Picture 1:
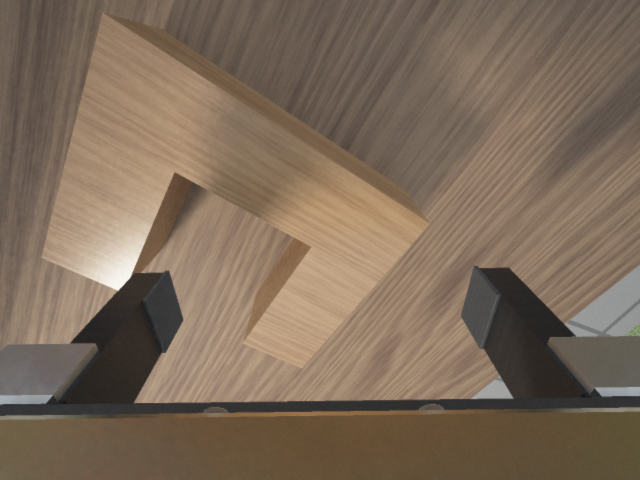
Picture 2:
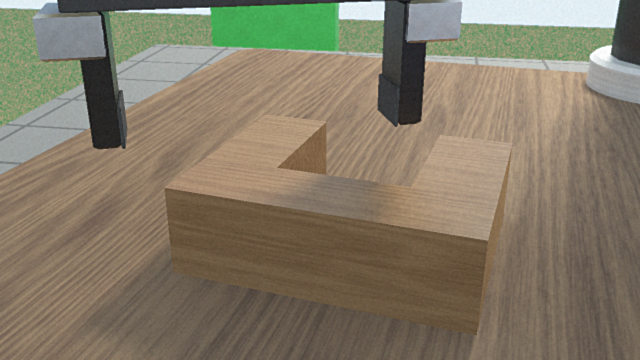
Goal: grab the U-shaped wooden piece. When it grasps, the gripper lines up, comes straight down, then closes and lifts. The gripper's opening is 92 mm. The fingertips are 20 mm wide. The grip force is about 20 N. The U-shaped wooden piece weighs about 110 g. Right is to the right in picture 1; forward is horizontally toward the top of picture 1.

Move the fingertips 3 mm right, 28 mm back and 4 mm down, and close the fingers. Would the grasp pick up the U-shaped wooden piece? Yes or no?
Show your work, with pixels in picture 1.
Open fingertips: (205, 347) and (452, 344)
Their height above the table: 39 mm
Way in: clear.
Between the pads: nothing. They close 7 mm short of it.
Answer: No
